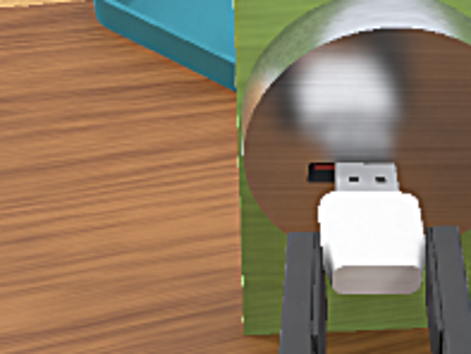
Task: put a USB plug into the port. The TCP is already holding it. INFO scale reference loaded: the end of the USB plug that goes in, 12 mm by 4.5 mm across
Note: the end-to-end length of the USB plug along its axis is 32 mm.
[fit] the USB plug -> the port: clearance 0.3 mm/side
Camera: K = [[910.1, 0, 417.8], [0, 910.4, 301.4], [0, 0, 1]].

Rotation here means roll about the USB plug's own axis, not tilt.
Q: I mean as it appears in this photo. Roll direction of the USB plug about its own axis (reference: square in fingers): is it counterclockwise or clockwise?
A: clockwise
